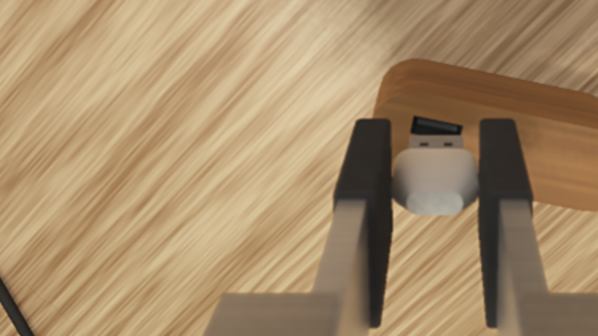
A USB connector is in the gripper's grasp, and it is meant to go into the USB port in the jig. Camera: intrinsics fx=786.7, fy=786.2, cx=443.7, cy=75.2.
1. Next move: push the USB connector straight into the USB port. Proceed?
Not yet. Twist the USB connector 12° clockwise, as seen from its rear end. Then guide it straight in.
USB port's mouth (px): x=436, y=129
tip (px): x=436, y=144
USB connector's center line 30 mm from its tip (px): x=434, y=203
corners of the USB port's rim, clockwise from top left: x=413, y=115, x=463, y=125, x=459, y=143, x=409, y=133
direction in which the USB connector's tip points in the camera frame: [0.00, -0.29, 0.96]
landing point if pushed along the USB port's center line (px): x=436, y=129
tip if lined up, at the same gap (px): x=436, y=144
